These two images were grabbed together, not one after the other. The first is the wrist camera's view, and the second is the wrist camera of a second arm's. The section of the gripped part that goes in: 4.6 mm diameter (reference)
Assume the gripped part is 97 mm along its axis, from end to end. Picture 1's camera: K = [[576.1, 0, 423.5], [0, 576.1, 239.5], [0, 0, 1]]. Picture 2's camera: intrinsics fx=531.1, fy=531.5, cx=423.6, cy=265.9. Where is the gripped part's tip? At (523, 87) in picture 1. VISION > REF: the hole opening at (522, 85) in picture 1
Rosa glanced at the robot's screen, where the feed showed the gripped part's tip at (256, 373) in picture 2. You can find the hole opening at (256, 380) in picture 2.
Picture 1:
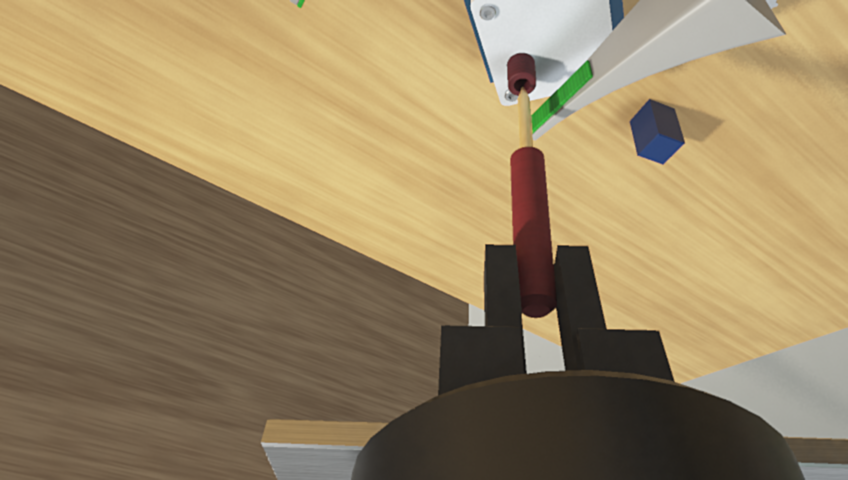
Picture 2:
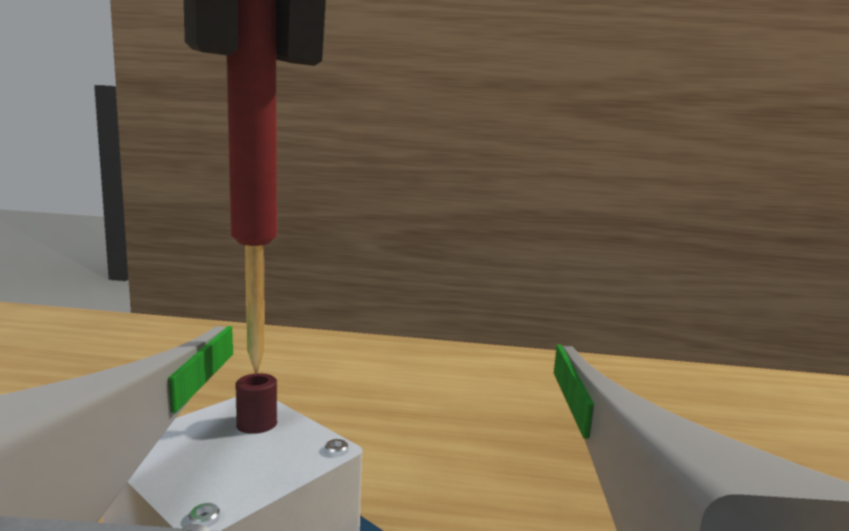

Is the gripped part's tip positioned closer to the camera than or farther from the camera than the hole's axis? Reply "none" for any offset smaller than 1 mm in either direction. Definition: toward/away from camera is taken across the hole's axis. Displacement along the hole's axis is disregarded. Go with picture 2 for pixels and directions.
none
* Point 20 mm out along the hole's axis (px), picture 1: (524, 120)
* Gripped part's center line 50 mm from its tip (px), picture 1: (528, 185)
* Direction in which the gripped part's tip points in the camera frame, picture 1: [0.07, -0.79, 0.61]
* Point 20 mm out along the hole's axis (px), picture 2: (255, 310)
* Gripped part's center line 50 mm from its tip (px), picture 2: (253, 187)
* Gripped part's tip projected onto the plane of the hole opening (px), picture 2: (256, 381)
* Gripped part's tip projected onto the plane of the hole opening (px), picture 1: (522, 83)
